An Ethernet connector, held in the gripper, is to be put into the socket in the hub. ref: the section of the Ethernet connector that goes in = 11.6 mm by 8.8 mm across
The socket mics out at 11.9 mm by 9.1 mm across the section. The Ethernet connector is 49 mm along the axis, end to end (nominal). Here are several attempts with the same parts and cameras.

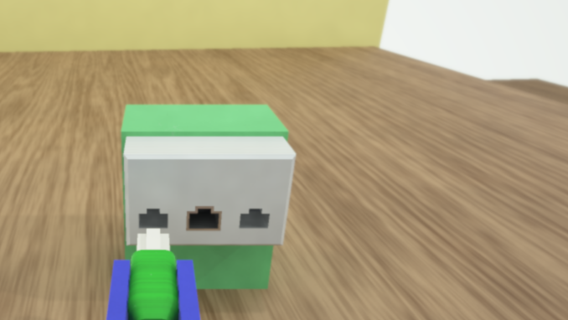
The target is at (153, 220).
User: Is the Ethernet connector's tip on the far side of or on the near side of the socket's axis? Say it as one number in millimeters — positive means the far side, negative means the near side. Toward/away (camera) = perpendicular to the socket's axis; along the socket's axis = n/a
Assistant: 0.0
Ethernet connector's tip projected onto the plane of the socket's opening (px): (153, 220)
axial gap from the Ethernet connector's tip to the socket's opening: 15.7 mm

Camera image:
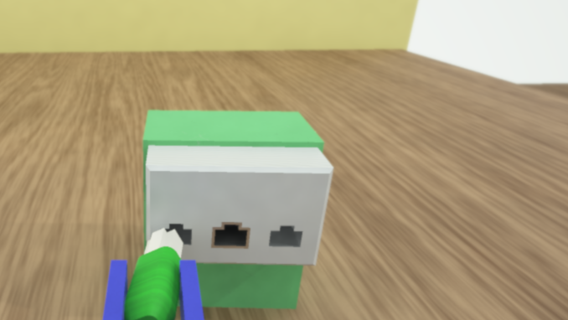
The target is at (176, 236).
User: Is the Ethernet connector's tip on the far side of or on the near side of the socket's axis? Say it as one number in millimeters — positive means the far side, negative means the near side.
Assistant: 1.2
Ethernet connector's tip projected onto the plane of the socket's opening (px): (165, 239)
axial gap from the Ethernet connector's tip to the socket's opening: 1.6 mm

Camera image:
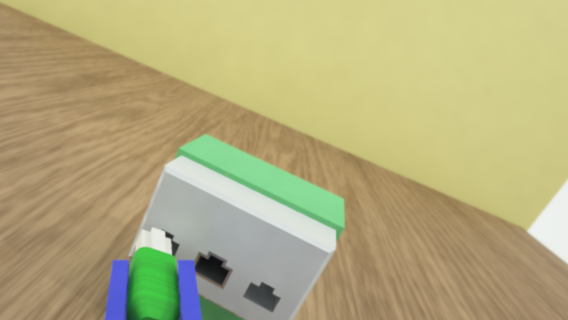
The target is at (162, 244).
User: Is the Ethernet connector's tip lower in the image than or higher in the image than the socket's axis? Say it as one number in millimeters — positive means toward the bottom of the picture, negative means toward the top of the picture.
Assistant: -2.1
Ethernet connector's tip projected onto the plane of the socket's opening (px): (155, 238)
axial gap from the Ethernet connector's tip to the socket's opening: 2.6 mm

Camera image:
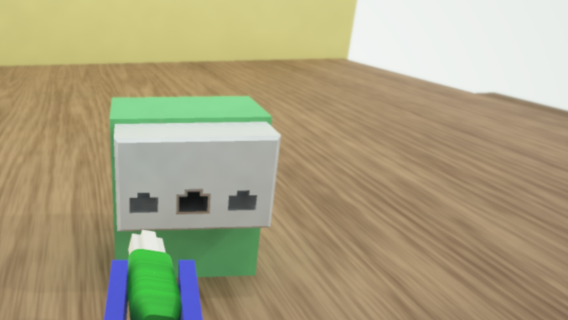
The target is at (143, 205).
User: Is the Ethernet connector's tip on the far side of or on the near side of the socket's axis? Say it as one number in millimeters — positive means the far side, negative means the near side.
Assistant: 6.3
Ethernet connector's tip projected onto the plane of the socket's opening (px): (143, 218)
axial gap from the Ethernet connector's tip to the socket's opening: 21.0 mm

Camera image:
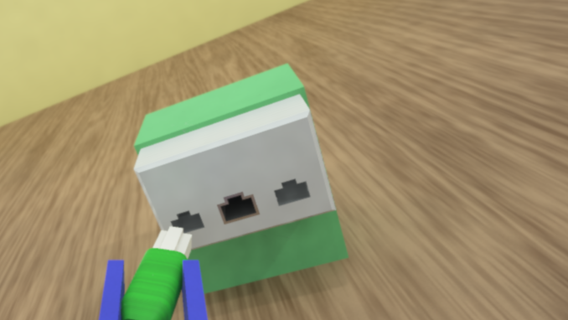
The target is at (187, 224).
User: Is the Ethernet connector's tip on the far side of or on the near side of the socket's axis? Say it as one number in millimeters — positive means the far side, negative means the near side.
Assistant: 1.0
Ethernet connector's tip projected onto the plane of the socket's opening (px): (178, 225)
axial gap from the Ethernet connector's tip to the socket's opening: 10.3 mm

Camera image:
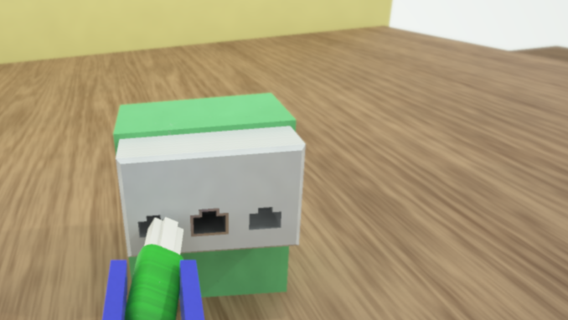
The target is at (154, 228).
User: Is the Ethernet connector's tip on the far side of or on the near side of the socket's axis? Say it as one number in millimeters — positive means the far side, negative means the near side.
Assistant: -0.6
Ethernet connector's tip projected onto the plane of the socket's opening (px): (165, 227)
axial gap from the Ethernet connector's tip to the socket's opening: 1.2 mm

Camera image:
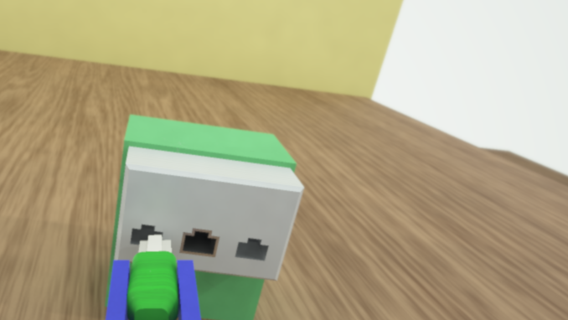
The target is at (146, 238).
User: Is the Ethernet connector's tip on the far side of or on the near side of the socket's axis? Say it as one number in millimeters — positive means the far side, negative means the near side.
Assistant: 2.7
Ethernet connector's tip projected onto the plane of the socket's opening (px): (155, 244)
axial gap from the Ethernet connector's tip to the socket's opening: 3.0 mm

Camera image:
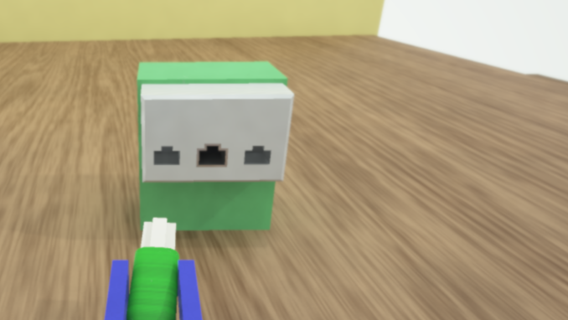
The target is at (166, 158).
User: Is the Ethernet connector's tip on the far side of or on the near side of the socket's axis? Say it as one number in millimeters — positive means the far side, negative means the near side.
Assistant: 8.9
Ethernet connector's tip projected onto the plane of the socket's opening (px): (158, 176)
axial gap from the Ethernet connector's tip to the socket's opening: 49.1 mm
